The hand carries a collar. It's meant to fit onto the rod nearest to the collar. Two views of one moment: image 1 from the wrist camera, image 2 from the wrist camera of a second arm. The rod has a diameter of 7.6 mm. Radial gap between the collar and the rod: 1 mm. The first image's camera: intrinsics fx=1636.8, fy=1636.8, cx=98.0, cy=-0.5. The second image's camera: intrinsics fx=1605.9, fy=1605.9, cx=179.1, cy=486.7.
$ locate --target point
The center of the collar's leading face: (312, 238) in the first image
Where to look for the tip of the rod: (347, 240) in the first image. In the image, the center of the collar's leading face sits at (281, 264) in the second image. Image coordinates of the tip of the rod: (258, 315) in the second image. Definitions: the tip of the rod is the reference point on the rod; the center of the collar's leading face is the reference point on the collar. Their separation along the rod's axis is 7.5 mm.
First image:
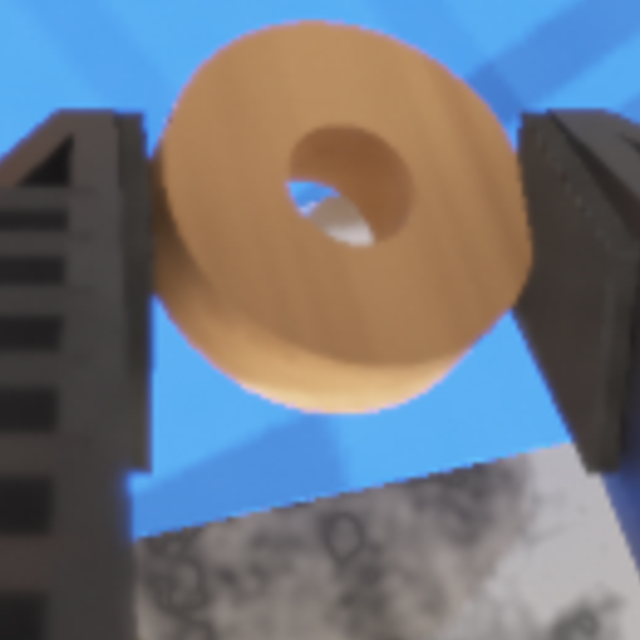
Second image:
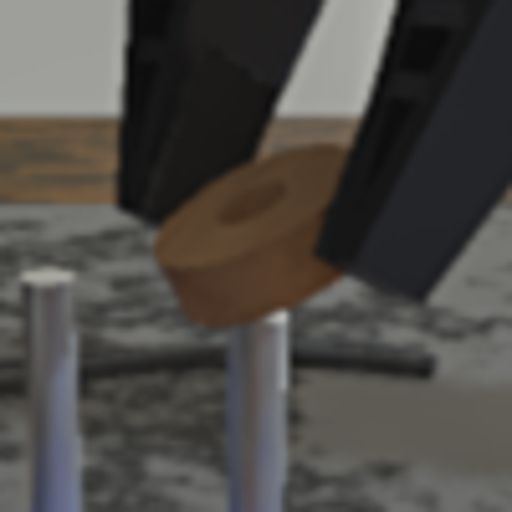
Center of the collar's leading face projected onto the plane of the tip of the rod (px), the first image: (300, 240)
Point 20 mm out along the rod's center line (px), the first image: (391, 232)
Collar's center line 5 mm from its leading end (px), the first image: (333, 208)
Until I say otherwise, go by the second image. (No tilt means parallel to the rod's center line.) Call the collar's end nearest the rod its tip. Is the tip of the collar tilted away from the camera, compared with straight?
Yes
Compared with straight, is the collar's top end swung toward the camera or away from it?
The top end is swung toward the camera.
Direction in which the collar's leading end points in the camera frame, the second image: [0.44, 0.77, 0.47]
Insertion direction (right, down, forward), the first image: [0.00, 0.17, 0.99]
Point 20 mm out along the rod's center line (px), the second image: (261, 162)
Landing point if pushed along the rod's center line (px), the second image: (280, 321)
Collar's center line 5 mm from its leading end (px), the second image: (265, 231)
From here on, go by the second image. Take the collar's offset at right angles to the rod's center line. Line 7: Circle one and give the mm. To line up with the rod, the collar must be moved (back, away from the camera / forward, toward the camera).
Back, away from the camera, 2.5 mm
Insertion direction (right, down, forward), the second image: [0.00, 0.92, 0.38]
